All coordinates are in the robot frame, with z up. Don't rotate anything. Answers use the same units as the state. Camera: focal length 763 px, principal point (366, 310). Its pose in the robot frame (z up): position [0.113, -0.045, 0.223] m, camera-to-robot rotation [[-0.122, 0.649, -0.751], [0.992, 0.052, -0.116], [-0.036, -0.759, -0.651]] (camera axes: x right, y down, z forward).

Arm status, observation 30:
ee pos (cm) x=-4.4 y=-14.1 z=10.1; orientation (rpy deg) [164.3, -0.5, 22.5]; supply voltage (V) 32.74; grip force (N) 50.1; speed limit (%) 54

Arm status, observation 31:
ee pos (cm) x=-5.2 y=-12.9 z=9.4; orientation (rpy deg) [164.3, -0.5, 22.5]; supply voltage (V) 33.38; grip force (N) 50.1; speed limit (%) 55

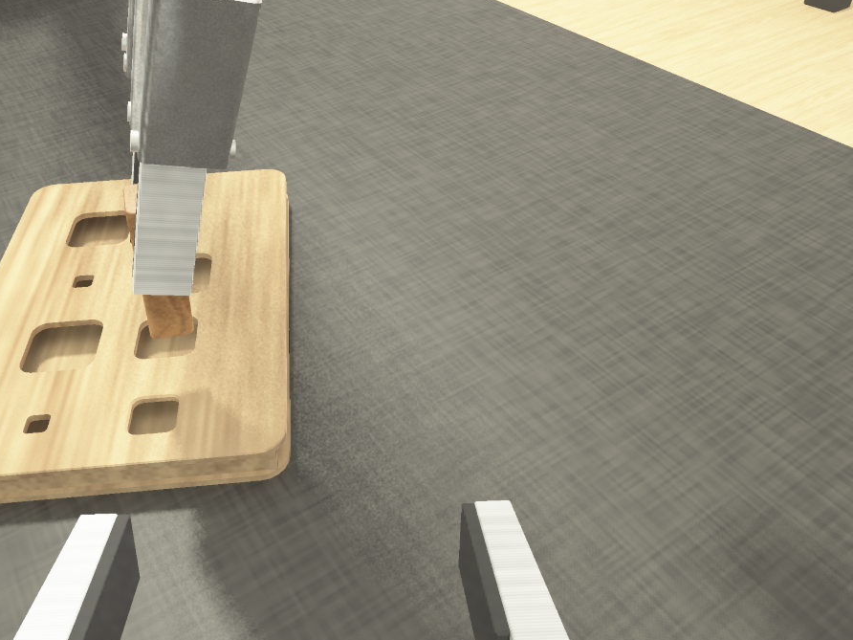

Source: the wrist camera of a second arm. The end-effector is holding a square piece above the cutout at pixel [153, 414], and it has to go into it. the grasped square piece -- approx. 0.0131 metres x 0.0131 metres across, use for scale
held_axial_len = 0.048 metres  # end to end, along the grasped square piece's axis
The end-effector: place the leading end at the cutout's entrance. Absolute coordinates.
x=-3.4 y=-13.4 z=7.1
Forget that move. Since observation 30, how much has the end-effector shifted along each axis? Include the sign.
x=-0.8 y=1.2 z=-0.7
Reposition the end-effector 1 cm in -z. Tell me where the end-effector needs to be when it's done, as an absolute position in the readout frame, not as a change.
x=-5.2 y=-12.9 z=8.4
